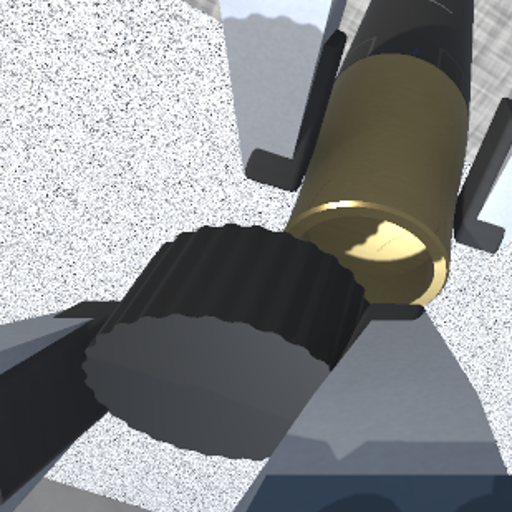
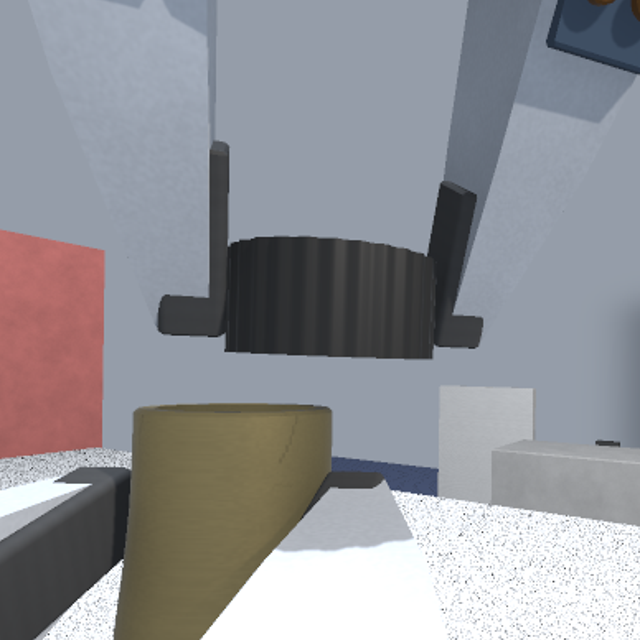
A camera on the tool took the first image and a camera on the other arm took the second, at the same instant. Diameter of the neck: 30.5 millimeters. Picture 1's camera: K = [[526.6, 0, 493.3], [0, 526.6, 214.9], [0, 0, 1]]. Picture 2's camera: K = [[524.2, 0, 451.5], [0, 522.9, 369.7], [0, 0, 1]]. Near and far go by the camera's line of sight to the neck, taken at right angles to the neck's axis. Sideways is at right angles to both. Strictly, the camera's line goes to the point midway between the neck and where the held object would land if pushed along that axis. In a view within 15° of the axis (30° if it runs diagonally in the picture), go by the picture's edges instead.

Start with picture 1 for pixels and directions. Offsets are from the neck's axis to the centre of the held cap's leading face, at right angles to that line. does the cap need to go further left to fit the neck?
no
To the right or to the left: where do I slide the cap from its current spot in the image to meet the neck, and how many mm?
To the right, 14.4 mm
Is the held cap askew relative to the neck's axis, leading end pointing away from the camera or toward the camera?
away
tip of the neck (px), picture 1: x=365, y=267
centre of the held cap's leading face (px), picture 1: x=263, y=305
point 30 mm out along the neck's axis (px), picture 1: x=328, y=427
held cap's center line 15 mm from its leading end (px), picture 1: x=228, y=384
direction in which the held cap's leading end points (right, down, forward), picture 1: [-0.01, -0.62, 0.78]
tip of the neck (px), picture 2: x=239, y=407
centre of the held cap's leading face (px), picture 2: x=333, y=355
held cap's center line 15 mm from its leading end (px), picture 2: x=336, y=271
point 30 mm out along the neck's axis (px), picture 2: x=244, y=229
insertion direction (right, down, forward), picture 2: [-0.02, 1.00, -0.02]
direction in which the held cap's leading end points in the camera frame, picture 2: [-0.04, 1.00, 0.03]
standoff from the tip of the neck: 9.2 mm
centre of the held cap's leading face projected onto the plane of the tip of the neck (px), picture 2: x=332, y=407
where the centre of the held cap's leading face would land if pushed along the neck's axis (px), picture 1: x=279, y=265
